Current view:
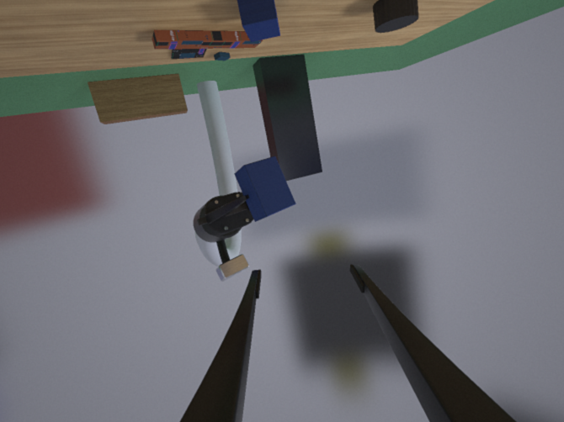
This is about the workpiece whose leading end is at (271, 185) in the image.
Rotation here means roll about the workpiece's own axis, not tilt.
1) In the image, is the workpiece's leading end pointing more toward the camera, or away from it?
toward
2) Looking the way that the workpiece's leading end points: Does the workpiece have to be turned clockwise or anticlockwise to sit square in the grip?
anticlockwise
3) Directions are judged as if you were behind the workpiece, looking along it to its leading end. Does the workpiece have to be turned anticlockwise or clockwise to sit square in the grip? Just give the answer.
anticlockwise
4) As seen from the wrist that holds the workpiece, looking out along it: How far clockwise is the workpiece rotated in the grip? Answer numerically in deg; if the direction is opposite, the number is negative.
3
